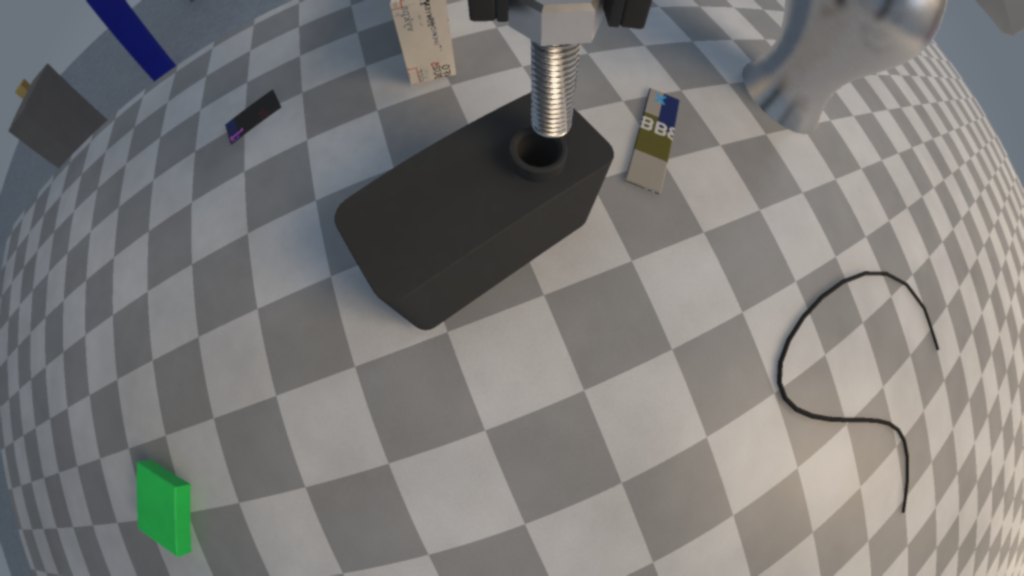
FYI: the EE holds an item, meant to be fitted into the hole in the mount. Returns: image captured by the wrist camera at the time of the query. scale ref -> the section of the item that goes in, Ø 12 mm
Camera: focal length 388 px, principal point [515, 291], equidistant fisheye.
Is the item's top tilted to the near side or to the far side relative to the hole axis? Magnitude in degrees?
far side, 2 degrees
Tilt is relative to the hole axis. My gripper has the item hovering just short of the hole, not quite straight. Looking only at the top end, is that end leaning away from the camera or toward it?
Away from the camera.
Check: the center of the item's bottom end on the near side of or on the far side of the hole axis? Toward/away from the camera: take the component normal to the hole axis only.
far side
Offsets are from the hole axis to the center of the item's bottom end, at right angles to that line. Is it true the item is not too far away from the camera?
No
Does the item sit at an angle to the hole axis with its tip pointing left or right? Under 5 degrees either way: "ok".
ok
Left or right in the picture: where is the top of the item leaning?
Left
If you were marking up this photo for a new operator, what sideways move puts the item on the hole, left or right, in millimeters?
Left, 2.7 mm
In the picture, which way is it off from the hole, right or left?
right
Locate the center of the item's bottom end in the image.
[551, 124]
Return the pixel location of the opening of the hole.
[538, 147]
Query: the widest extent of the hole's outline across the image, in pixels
43 px
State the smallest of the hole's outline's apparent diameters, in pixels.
34 px
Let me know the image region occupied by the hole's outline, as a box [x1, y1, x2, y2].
[516, 131, 559, 165]
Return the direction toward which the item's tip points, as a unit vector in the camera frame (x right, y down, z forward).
[0.04, 0.30, 0.95]
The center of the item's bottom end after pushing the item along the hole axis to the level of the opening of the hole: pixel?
[550, 127]
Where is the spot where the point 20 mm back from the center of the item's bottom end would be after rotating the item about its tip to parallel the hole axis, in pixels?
[558, 76]
